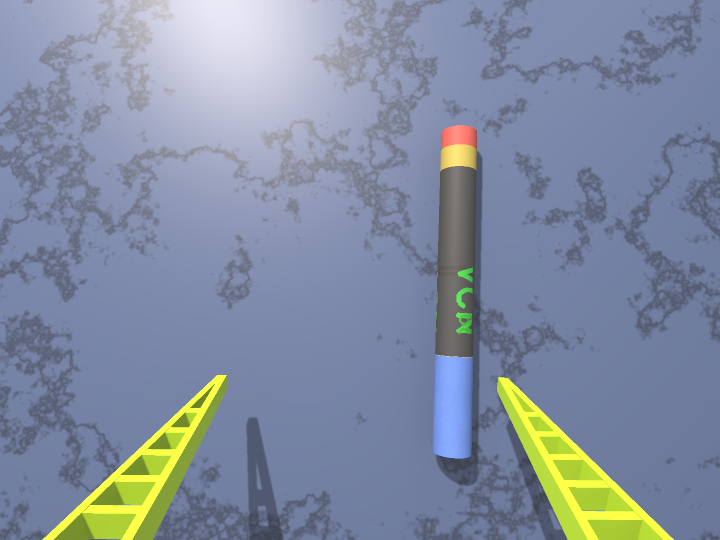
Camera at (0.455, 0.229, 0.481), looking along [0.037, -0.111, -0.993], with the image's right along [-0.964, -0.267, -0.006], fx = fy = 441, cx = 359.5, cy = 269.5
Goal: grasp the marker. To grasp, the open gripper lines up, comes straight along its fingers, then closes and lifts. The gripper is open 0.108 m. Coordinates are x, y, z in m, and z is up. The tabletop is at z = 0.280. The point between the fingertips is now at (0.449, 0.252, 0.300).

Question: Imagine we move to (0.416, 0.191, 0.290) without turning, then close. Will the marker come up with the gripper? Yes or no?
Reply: Yes

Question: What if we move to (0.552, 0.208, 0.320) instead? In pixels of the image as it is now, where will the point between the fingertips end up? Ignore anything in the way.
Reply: (130, 198)

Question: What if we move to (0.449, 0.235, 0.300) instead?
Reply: (373, 340)

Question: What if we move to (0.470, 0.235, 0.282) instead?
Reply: (327, 325)
